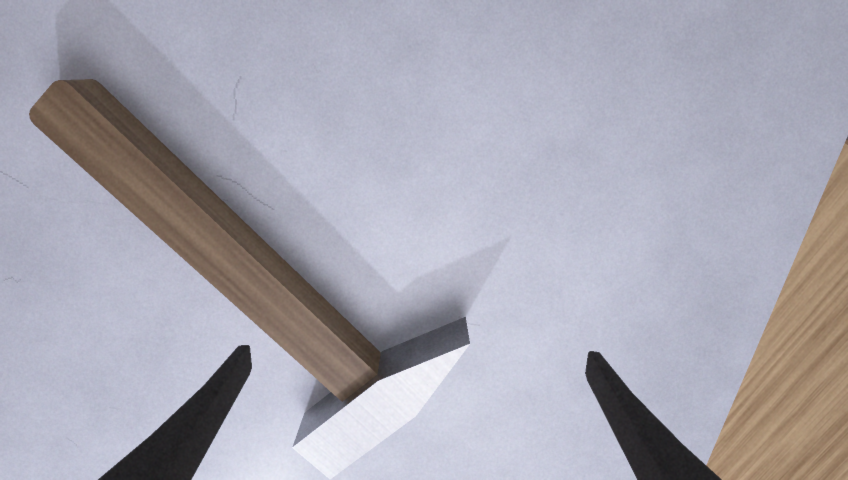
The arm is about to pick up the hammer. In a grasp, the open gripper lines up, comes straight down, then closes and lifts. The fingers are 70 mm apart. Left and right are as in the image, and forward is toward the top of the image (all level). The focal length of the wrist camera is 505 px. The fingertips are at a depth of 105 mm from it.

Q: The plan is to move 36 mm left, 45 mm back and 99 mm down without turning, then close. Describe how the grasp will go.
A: It swings in the fingers, since they grip too far from its center of mass.

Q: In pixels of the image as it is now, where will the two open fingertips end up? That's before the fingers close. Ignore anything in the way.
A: [253, 323] and [418, 326]

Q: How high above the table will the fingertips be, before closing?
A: 12 mm

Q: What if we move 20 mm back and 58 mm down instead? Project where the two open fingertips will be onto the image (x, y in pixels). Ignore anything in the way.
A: [315, 312] and [526, 316]

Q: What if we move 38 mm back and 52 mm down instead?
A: [315, 370] and [526, 373]

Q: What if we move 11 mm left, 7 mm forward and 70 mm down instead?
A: [282, 226] and [491, 230]

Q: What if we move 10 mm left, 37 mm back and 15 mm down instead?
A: [245, 451] and [515, 455]

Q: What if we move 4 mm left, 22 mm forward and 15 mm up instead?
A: [183, 289] and [605, 297]
